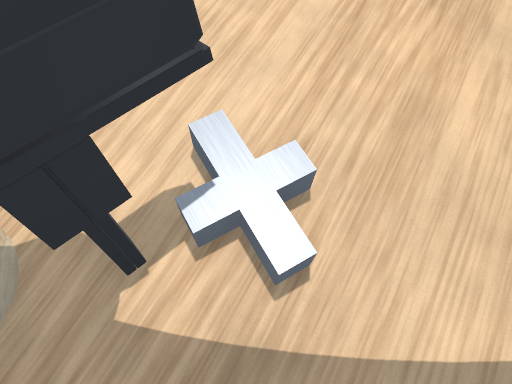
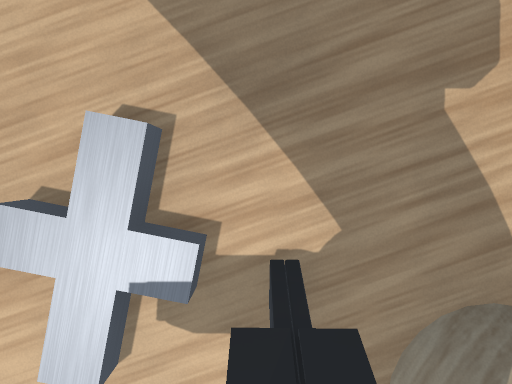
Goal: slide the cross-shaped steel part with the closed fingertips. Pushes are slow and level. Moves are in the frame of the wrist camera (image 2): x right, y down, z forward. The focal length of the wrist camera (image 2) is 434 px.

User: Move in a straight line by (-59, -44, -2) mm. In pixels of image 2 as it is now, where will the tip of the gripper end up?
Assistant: (115, 156)

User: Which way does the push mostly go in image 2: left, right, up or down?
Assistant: left

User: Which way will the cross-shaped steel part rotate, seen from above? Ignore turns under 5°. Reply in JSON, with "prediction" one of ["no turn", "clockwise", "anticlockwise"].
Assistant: {"prediction": "anticlockwise"}

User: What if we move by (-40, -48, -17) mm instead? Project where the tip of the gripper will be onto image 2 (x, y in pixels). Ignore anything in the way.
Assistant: (161, 139)
